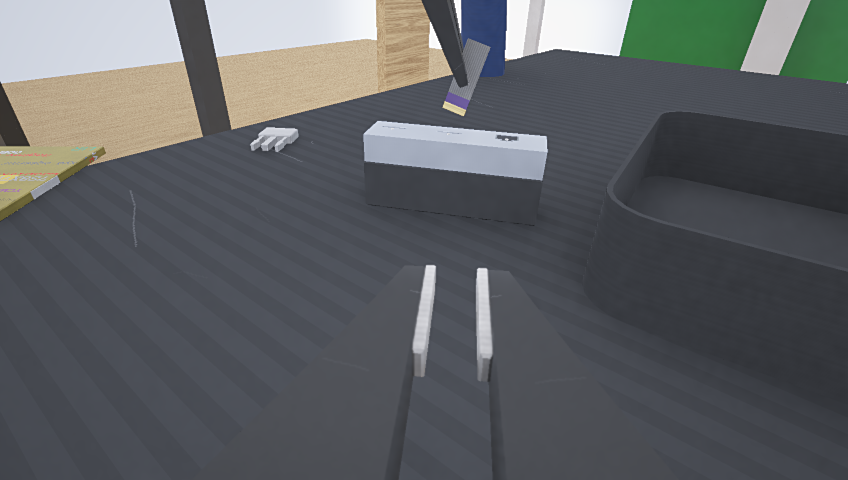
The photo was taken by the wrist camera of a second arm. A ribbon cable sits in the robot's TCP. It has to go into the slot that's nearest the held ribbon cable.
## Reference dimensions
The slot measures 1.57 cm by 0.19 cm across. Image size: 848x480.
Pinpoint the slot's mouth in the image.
(449, 132)

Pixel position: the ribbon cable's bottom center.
(453, 111)

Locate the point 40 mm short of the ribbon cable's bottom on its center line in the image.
(478, 45)

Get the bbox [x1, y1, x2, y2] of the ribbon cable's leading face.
[442, 107, 463, 116]

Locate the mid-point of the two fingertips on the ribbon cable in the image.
(464, 86)

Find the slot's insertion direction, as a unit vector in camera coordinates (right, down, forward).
[-0.02, 0.85, 0.52]

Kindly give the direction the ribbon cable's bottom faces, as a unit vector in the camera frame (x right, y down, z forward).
[-0.34, 0.84, 0.42]

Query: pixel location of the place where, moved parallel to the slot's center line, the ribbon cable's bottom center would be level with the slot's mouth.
(452, 128)

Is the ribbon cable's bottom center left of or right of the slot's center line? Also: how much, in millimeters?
right, 1.6 mm

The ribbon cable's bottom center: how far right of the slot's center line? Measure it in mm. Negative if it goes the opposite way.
1.6

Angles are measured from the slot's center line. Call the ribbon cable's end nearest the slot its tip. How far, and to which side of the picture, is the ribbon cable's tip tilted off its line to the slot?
18° to the left

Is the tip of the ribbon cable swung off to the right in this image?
No.

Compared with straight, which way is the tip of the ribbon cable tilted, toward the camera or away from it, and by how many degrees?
Toward the camera, 6°

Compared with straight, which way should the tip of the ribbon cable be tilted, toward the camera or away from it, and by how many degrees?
Away from the camera, 6°

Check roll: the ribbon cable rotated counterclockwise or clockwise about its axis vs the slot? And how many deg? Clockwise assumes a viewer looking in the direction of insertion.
clockwise, 5°

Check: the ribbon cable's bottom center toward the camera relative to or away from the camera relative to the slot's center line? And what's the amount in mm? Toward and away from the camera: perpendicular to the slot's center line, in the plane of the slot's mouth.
away, 7.5 mm

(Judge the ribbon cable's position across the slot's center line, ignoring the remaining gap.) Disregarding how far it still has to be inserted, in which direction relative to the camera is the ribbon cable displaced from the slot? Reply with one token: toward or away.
away

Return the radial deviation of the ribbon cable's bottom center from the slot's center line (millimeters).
7.7 mm
